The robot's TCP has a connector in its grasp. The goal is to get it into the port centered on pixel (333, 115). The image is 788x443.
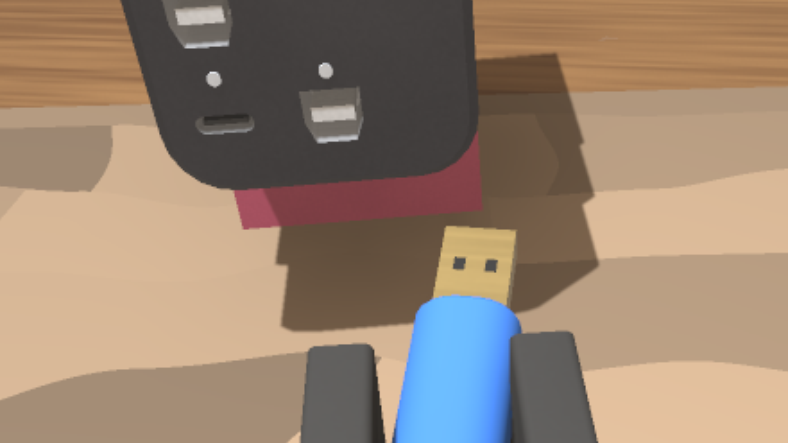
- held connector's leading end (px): (482, 249)
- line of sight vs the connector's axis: 48°
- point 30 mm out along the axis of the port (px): (325, 220)
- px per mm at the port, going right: 6.8
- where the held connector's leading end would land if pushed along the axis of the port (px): (461, 87)
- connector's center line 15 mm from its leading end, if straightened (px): (492, 325)
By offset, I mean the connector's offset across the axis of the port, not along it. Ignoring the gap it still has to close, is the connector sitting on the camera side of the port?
Yes
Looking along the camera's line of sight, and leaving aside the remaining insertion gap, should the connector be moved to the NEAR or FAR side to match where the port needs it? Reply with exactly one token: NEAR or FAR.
FAR
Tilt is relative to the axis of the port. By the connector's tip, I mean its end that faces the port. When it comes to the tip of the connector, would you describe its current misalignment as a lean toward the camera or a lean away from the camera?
Toward
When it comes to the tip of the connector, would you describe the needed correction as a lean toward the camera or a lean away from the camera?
Away
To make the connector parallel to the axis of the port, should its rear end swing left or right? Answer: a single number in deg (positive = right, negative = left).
10
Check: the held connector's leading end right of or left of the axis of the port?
right
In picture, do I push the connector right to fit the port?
No
